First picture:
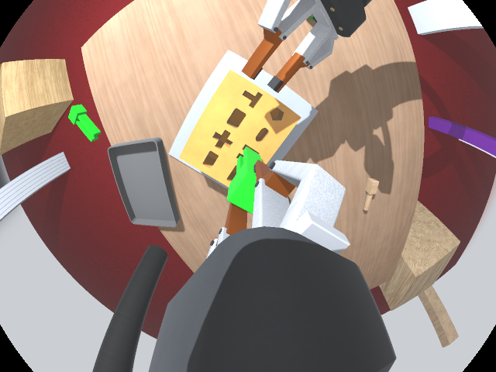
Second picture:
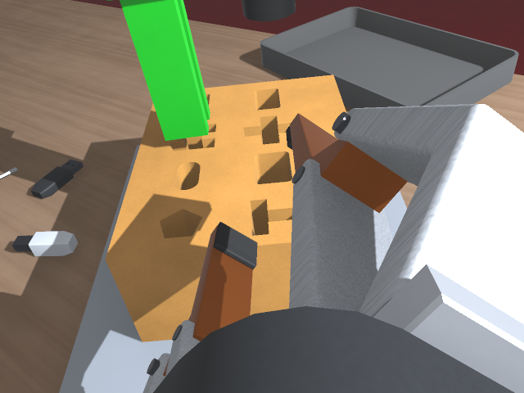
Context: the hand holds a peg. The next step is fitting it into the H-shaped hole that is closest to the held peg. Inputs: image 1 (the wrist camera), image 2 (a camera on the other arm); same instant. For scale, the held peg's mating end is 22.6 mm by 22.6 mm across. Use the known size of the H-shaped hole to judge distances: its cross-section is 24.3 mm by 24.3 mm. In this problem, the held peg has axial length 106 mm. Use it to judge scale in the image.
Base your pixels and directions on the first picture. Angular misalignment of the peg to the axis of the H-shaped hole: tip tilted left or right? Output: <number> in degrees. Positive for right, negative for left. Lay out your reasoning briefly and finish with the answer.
Tip at (248, 157)
50 mm back along its center line: (250, 171)
If it were straight, that would be at (248, 170)
The difference has a component of 2.1 px right
At about 0.9 px/mm, that's 2.1 / 0.9 = 2.3 mm
Its back end leans asin(2.3 / 50) = 3° that way, so its tip points left
=> -3
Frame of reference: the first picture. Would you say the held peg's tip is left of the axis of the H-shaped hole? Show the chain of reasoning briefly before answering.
Tip at (248, 157), H-shaped hole at (247, 155)
Gap along the axis ≈ 7.2 mm
Pushed straight in, it lands at (248, 155)
Its miss has a component of 0.9 px right
Scale that way ≈ 0.71 px/mm
Offset = 0.9 / 0.71 = 1.3 mm
=> no
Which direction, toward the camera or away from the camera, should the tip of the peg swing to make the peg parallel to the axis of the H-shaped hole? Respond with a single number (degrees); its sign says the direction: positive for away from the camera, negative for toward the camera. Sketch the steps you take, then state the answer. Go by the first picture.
Tip at (248, 157)
50 mm back along its center line: (250, 171)
If it were straight, that would be at (248, 170)
The difference has a component of 0.1 px away from the camera
At about 0.83 px/mm, that's 0.1 / 0.83 = 0.1 mm
Its back end leans asin(0.1 / 50) = 0° that way
=> 0
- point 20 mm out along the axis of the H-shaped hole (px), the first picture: (247, 160)
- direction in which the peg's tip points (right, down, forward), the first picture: [-0.03, -0.45, 0.89]
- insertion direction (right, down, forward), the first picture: [0.02, -0.45, 0.89]
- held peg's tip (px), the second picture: (188, 126)
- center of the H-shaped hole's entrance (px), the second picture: (193, 137)
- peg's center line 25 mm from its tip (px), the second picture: (176, 84)
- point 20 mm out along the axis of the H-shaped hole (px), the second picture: (186, 104)
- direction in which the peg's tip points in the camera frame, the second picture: [0.14, 0.75, 0.65]
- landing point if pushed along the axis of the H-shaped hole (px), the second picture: (191, 137)
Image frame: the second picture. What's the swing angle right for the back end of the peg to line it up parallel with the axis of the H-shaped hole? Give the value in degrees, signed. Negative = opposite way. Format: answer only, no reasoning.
3
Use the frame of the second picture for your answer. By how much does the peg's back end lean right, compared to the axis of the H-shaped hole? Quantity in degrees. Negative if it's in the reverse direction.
-3
